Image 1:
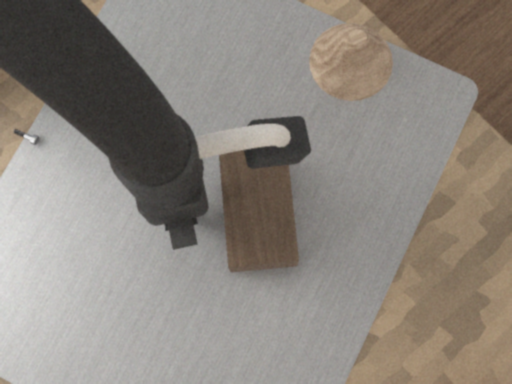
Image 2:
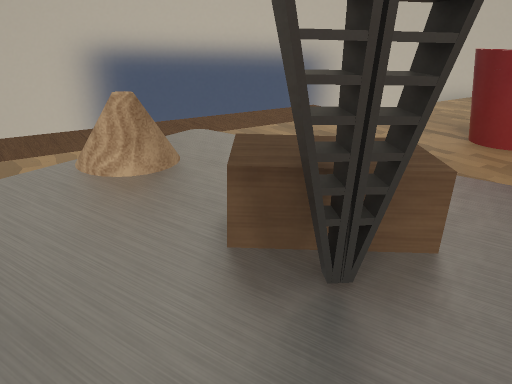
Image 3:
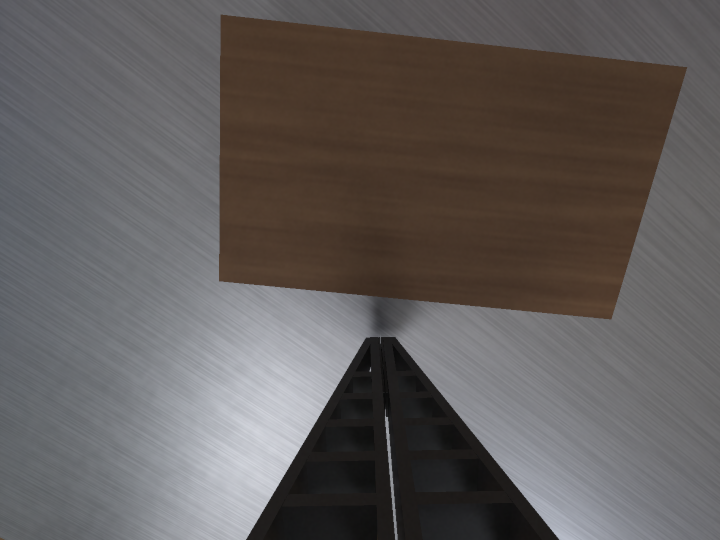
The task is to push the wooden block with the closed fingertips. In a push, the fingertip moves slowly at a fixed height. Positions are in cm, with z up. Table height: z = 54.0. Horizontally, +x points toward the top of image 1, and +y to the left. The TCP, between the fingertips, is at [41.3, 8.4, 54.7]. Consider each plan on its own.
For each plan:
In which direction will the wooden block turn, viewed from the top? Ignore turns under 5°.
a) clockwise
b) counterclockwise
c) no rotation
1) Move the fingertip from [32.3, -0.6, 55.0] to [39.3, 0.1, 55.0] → b
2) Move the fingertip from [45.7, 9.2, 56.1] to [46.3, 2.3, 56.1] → a
